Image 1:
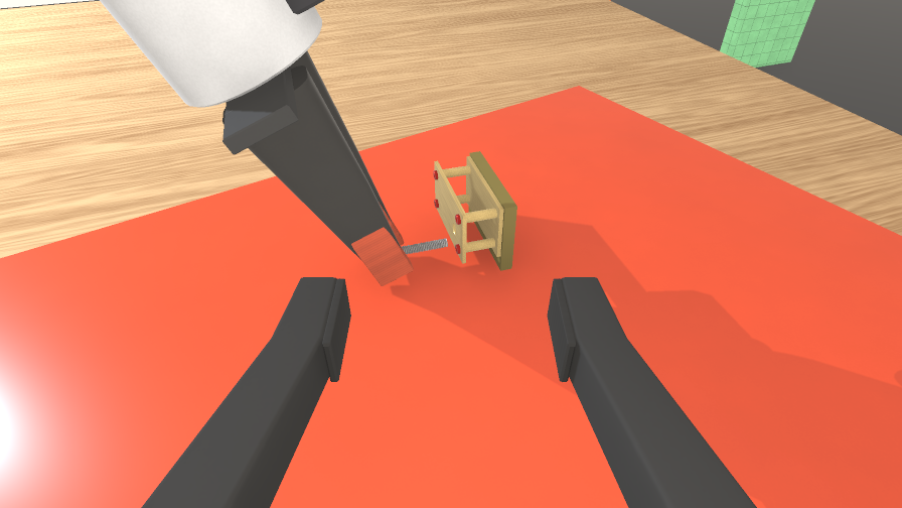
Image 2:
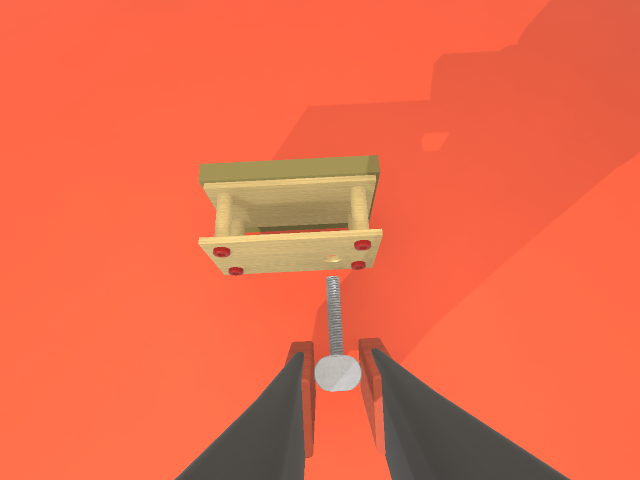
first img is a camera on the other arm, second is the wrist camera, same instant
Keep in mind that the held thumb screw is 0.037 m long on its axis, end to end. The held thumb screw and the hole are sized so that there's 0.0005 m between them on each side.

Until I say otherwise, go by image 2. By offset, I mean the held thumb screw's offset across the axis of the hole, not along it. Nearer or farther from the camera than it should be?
farther
